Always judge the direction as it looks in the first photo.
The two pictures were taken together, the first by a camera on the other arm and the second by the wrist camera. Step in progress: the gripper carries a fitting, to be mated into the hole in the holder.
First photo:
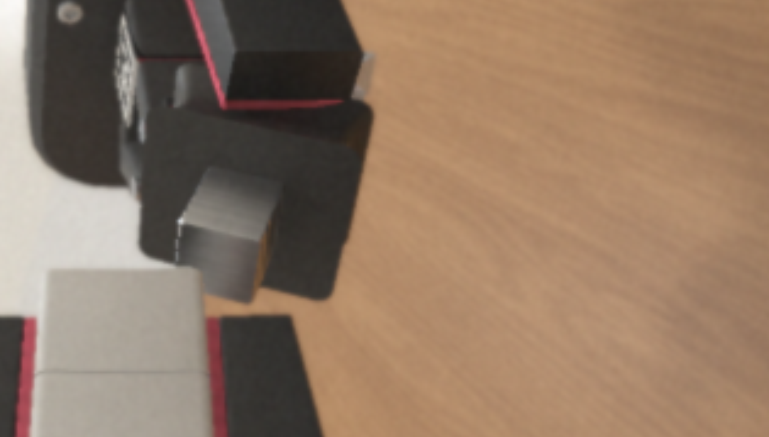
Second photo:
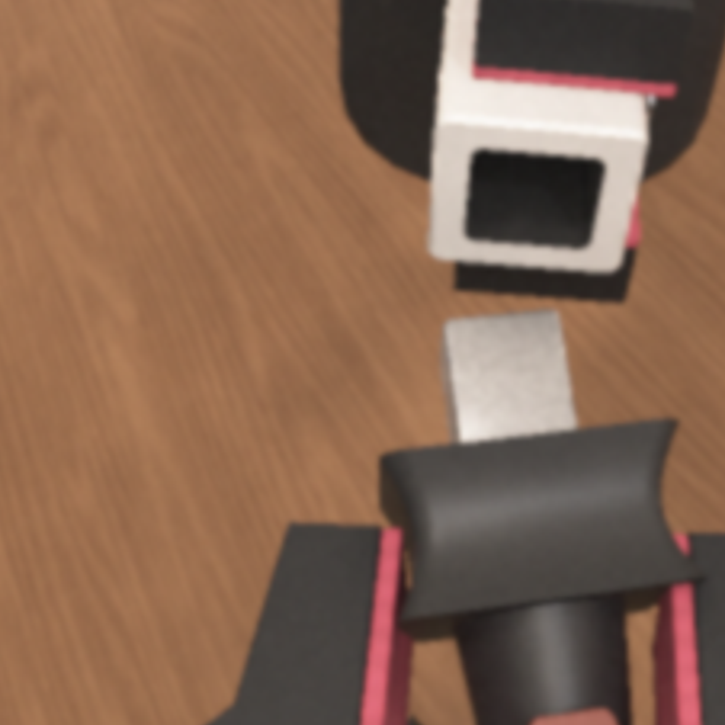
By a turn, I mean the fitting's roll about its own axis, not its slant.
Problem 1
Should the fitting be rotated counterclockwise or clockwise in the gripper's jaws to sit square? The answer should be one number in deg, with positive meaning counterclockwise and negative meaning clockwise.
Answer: -6.3
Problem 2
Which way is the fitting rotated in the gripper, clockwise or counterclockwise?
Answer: counterclockwise
